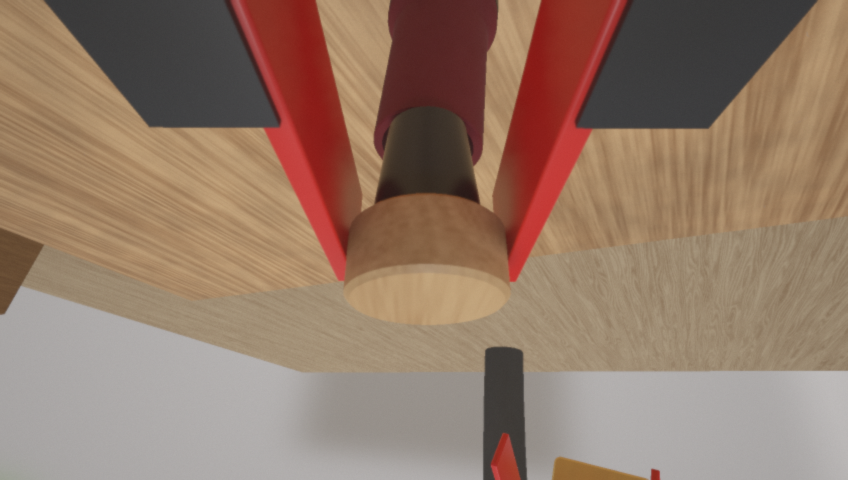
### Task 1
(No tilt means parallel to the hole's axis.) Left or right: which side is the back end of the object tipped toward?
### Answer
Right

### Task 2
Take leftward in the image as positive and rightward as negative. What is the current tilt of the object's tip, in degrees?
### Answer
5°

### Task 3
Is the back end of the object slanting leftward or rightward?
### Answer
It slants rightward.

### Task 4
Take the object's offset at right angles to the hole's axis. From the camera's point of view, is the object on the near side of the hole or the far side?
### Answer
The near side.

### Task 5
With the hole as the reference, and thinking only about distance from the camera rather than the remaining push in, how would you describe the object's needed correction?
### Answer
Further from the camera
